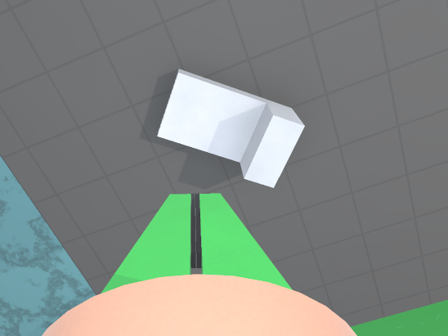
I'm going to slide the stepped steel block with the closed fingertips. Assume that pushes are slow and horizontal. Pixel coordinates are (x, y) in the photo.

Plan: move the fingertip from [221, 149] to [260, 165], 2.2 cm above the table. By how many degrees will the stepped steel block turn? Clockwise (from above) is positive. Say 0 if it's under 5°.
-23

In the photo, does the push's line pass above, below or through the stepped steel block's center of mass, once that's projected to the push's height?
Below it

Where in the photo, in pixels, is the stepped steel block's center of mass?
[241, 130]

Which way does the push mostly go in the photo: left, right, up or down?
right
